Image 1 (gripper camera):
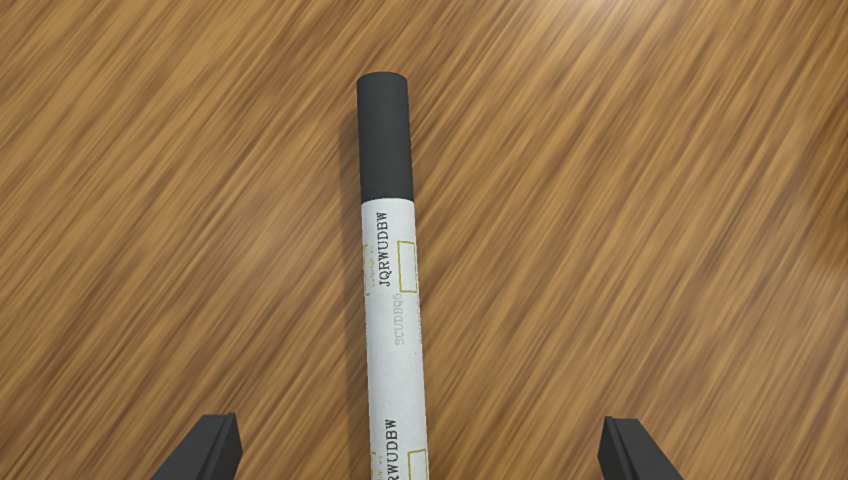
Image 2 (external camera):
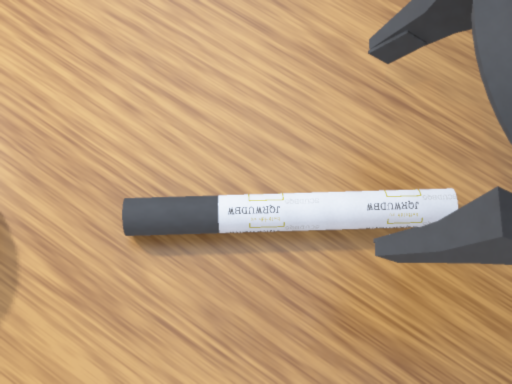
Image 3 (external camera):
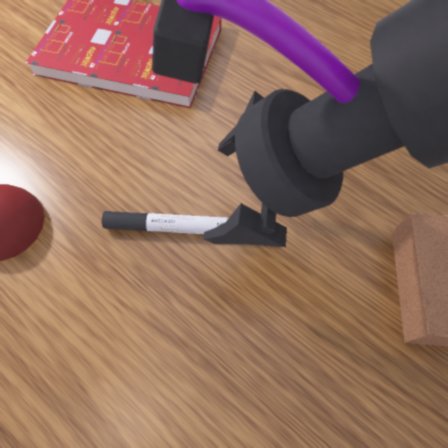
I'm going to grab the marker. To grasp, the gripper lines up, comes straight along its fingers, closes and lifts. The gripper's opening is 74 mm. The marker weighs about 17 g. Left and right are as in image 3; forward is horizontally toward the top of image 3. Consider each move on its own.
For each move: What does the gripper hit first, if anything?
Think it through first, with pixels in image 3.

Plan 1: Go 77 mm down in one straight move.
Path of the gripper's tip: (216, 192) to (217, 231)
Height above the table: 57 mm to -19 mm
After 54 mm, a finger hits the table at (216, 261).
Answer: The table

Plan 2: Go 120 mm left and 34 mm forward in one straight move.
Path of the gripper's tip: (216, 192) to (72, 156)
Height above the table: 57 mm to 57 mm
Nothing is in the way.
Answer: Nothing
